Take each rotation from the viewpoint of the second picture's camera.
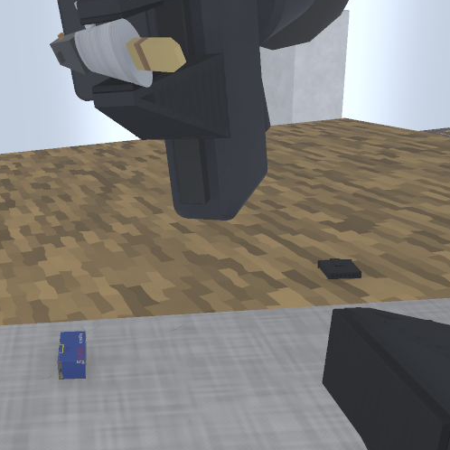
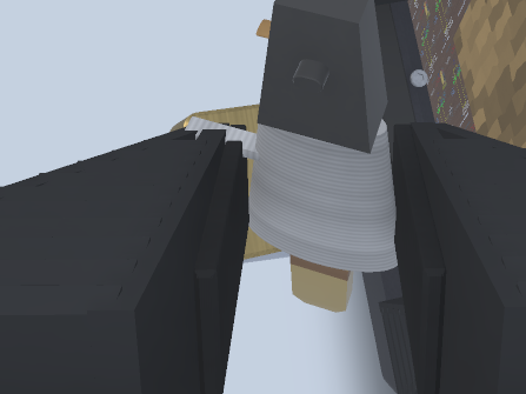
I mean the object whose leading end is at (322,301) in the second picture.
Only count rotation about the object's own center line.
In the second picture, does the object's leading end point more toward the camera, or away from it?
Away

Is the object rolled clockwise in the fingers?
Yes
